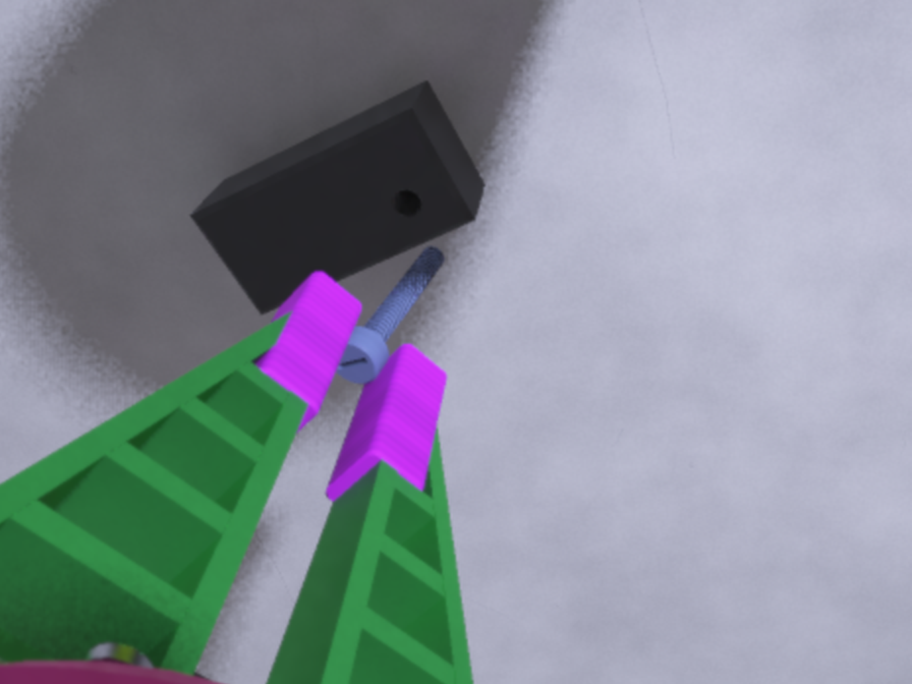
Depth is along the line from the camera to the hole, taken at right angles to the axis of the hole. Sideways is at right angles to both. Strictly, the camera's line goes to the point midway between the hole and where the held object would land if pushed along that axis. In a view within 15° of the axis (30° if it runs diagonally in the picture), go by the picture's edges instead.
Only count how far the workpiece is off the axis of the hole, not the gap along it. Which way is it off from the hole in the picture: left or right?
Right
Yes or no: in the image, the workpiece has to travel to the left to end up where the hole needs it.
Yes
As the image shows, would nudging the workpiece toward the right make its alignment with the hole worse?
Yes
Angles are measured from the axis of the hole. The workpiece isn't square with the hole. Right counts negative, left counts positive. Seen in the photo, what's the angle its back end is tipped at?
11°
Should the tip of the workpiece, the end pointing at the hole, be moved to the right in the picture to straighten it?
No
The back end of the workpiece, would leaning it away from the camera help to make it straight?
No
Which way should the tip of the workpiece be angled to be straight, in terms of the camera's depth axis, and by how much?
Away from the camera, 11°
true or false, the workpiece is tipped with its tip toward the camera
true
